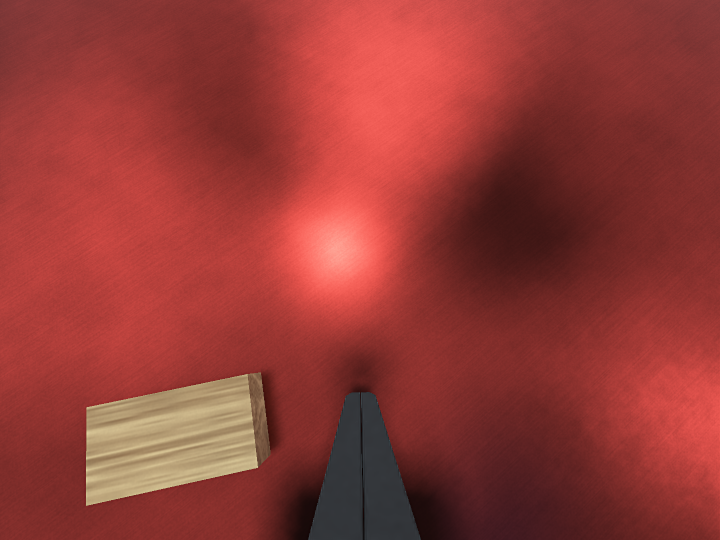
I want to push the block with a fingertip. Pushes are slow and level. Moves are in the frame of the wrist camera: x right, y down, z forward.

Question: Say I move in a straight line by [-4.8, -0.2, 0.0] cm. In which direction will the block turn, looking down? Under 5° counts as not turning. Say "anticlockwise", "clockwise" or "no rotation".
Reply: anticlockwise

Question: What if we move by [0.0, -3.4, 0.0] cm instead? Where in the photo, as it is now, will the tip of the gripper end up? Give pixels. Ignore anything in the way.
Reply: [360, 302]

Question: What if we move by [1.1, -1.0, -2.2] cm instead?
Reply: [398, 392]

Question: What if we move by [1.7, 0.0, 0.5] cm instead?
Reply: [406, 393]

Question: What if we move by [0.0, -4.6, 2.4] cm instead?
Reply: [360, 271]
